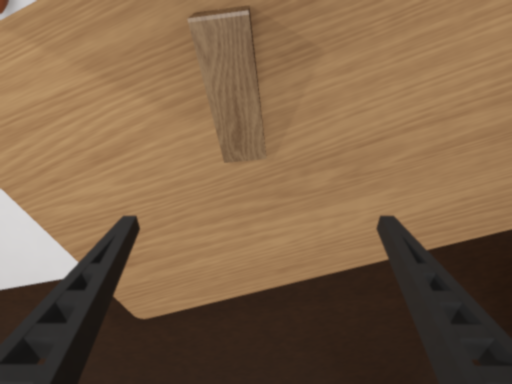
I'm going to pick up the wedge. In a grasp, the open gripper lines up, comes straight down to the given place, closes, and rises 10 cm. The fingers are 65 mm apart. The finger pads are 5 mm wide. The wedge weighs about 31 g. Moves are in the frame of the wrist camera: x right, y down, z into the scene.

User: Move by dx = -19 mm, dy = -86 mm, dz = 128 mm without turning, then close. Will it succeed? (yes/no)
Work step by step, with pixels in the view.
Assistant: Open fingertips: (179, 75) and (277, 75)
Their height above the table: 6 mm
Way in: clear.
The fingers overlap it by 12 mm from their tips.
Width at the pads: 34 mm
Once gripped, the pads press on it about 5° from head-on.
Weight: about 31 g
Center of mass: (231, 77), 1 mm horizontally from the middle of where it's gripped
The pads can hold that.
Answer: yes

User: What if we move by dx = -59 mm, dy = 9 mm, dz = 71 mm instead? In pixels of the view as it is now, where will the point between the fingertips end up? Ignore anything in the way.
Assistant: (137, 227)

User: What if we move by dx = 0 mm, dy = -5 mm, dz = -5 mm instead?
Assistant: (258, 204)

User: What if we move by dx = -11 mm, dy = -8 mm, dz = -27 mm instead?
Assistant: (200, 194)

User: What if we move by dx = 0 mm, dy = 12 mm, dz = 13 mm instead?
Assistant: (256, 255)
